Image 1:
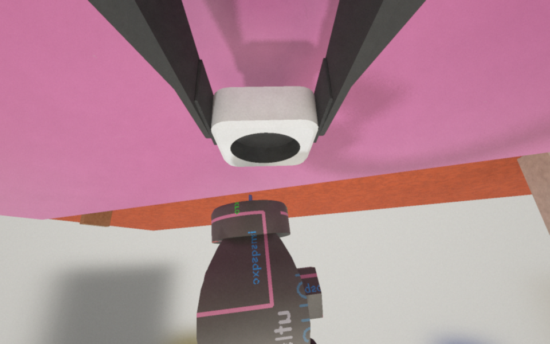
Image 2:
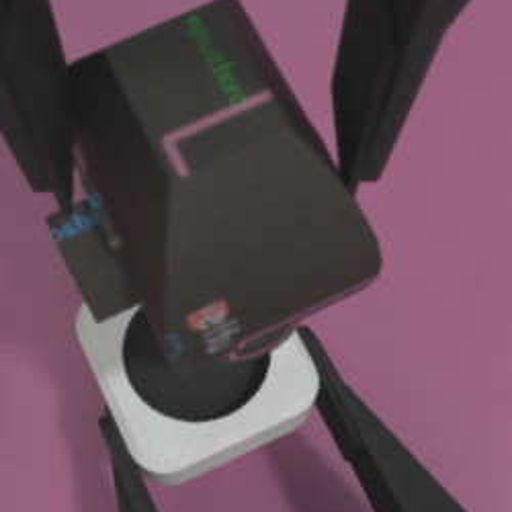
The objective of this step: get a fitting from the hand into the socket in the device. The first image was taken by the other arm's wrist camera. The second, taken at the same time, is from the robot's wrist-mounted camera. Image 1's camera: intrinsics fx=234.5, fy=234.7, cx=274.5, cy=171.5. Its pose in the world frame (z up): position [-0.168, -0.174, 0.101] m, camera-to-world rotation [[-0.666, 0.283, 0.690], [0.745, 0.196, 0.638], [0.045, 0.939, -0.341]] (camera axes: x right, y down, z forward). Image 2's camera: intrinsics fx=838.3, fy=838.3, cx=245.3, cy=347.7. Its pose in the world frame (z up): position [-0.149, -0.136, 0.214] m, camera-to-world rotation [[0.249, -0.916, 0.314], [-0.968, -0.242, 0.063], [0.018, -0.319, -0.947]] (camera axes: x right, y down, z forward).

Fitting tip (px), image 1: (249, 209)
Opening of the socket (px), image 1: (265, 149)
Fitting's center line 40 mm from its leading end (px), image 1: (258, 330)
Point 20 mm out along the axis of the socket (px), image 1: (266, 196)
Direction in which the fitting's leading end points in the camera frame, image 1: [-0.11, -0.93, 0.35]
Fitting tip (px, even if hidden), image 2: (227, 284)
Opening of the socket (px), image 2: (196, 349)
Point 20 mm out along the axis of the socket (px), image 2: (193, 312)
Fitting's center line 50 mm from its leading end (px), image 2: (200, 125)
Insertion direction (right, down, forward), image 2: [-0.02, 0.32, 0.95]
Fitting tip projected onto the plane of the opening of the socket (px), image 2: (226, 334)
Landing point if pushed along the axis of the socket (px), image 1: (249, 150)
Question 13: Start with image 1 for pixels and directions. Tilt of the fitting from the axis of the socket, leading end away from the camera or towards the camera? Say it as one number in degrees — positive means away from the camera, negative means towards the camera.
1
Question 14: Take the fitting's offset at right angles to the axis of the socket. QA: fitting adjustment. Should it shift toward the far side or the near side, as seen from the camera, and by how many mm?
Near side, 0.7 mm
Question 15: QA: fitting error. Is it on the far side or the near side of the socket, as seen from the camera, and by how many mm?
Far side, 0.7 mm
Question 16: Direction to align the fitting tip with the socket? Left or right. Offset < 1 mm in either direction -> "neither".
Right
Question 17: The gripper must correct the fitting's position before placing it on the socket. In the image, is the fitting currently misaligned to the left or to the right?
To the left
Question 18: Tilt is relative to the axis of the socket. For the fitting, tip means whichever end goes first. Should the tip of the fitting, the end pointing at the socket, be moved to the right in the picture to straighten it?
Yes
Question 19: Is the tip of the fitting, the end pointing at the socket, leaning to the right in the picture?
No
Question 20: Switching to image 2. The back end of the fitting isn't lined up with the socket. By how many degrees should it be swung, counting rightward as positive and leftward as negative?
+4°
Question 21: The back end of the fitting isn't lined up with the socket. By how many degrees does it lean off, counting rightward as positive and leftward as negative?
-4°
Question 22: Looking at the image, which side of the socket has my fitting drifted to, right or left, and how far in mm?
Right, 6.0 mm
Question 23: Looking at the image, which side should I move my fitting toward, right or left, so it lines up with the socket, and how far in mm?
Left, 6.0 mm
